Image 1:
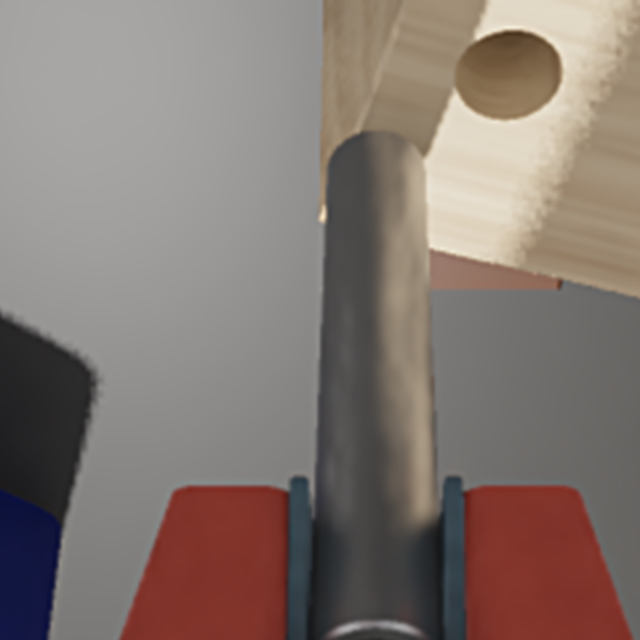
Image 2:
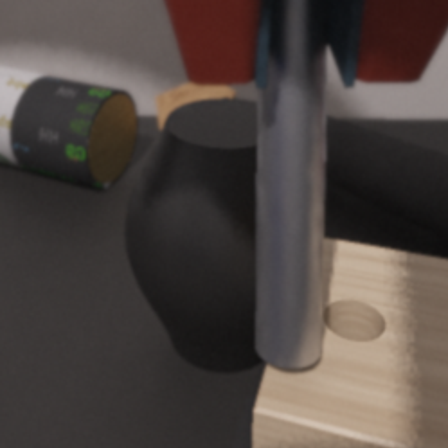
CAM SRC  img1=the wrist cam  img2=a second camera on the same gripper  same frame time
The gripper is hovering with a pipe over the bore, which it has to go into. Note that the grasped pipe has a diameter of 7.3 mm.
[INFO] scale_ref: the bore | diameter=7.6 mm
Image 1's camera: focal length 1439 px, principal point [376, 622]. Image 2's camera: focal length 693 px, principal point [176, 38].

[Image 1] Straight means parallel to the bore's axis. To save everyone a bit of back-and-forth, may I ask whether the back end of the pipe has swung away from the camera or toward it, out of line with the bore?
Toward
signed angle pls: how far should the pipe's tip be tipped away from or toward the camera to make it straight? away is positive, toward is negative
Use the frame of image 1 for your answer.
-8°
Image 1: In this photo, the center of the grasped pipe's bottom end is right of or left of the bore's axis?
Left
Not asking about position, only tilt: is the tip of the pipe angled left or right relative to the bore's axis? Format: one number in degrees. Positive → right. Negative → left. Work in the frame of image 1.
0
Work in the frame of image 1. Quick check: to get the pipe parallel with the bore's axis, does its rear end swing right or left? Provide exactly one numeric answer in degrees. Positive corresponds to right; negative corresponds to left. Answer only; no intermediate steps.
0
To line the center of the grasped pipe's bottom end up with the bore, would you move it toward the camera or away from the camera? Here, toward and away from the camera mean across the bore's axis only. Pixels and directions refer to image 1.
Toward
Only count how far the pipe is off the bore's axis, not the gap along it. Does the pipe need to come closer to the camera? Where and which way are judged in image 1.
Yes.
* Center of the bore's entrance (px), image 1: [508, 76]
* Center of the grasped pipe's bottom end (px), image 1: [376, 175]
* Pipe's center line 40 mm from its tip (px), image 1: [376, 589]
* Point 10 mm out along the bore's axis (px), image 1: [516, 176]
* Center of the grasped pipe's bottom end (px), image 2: [287, 348]
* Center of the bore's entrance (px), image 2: [354, 319]
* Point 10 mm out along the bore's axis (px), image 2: [359, 250]
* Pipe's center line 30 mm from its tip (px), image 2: [291, 91]
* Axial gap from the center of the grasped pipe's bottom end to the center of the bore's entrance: 2 mm
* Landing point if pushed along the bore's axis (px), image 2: [287, 361]
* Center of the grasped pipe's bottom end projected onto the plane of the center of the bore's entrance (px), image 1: [376, 156]
